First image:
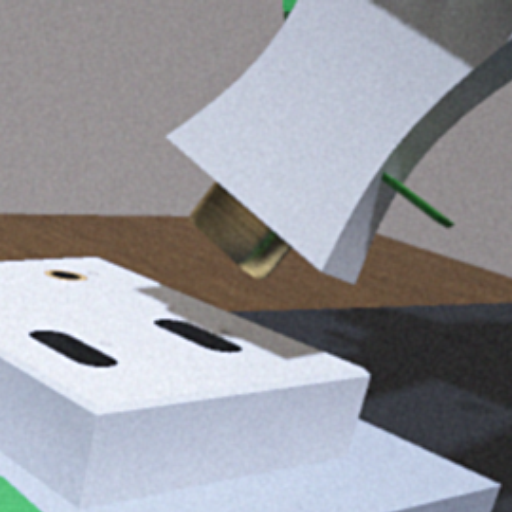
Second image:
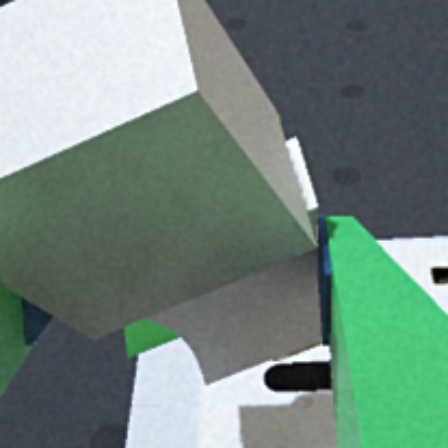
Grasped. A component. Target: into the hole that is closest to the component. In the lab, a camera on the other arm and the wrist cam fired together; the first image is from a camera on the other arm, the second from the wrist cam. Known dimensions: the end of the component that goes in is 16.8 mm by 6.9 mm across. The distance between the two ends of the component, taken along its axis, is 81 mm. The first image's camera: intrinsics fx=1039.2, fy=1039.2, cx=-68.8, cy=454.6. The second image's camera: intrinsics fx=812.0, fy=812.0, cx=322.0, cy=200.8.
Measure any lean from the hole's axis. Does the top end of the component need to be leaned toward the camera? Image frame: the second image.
No
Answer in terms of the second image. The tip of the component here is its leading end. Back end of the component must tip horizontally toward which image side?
Right
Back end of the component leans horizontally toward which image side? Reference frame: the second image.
Left
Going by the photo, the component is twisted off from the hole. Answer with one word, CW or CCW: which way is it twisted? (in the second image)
CCW
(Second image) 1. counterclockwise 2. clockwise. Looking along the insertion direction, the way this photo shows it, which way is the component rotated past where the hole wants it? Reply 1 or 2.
1
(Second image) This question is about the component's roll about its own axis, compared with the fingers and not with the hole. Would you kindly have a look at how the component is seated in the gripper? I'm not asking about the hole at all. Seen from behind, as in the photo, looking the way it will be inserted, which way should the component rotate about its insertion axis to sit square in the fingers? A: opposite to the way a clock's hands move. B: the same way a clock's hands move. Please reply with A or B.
B
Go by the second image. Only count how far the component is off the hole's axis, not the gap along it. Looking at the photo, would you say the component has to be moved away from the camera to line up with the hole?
Yes
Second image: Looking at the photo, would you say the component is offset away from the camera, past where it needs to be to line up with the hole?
No
